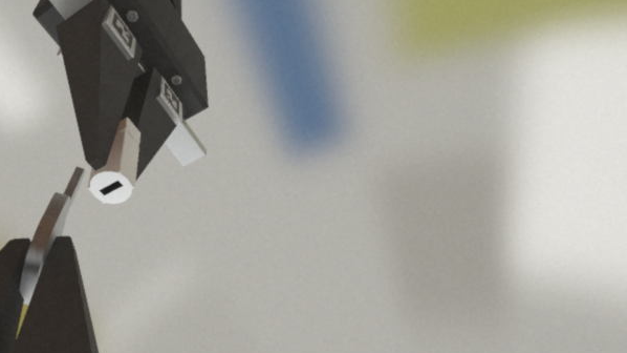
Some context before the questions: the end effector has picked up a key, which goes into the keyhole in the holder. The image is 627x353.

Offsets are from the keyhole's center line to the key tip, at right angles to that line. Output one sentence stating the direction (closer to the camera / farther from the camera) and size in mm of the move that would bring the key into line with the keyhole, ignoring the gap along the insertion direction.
Move it 6 mm farther from the camera.
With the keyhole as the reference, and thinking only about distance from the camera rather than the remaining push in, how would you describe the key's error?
Closer to the camera than the target
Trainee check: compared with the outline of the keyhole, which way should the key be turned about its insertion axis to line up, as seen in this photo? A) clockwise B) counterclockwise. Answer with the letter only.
A
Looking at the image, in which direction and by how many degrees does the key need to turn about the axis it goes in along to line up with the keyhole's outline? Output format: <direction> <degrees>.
clockwise 38
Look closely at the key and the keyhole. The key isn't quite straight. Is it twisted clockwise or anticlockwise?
anticlockwise
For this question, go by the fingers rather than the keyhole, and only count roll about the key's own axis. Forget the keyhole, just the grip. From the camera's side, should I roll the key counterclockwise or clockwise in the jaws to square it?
counterclockwise
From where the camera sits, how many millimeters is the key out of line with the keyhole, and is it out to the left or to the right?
10 mm, to the left
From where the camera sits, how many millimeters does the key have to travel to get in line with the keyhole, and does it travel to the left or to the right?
10 mm, to the right
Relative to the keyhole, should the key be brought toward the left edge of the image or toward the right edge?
It should be brought toward the right edge.
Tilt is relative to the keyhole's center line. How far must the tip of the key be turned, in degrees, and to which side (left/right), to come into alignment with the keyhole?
7 degrees, left
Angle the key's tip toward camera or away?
toward
